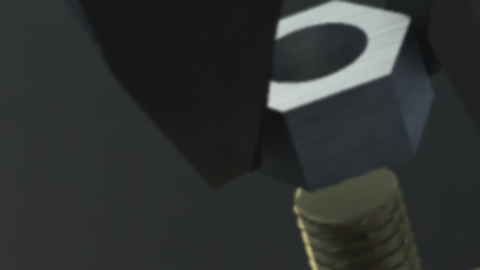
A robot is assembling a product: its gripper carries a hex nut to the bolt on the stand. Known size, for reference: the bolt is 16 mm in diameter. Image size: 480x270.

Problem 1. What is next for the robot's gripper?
Swing the hex nut's back end 2° right, pivoting on its leading end. Move the hex nut 1 mm left and 1 mm farther from the camera. Then guide it straight on.
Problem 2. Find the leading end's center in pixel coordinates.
(336, 131)
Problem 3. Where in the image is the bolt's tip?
(344, 189)
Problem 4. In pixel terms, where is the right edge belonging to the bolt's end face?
(393, 177)
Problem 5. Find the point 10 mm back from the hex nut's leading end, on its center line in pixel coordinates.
(317, 73)
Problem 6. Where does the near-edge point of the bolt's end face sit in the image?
(352, 216)
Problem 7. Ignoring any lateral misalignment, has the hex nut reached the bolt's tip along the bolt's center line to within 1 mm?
no
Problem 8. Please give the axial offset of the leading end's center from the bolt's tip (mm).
10 mm
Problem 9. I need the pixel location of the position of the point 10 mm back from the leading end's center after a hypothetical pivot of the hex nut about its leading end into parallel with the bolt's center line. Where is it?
(320, 72)
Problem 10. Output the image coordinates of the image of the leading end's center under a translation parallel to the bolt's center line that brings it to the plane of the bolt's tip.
(352, 190)
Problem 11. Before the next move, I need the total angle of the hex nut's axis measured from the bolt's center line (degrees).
2°
